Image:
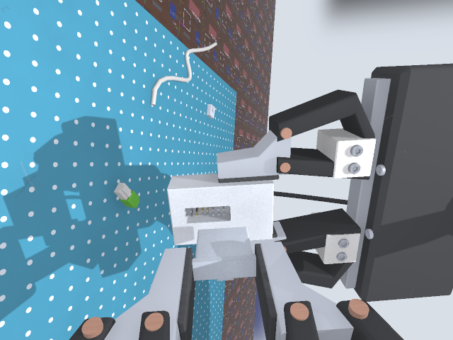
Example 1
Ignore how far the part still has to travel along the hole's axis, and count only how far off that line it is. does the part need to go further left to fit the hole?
yes
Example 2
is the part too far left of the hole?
no
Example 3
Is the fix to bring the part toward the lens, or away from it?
Toward the lens, 3 mm.
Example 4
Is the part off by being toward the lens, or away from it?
Away from the lens, 3 mm.
